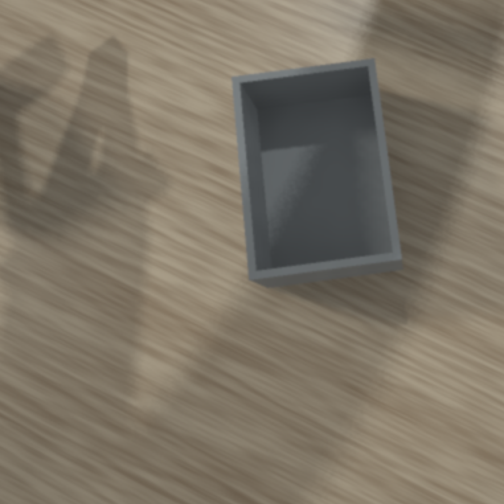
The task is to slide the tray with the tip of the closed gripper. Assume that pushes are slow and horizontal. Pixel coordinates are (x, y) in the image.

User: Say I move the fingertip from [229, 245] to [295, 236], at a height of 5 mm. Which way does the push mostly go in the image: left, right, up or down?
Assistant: right

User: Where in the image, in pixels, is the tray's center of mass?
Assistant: [321, 178]

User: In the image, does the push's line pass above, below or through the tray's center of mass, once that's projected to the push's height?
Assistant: Below it

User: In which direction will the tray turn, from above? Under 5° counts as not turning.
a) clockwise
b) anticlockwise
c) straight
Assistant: b
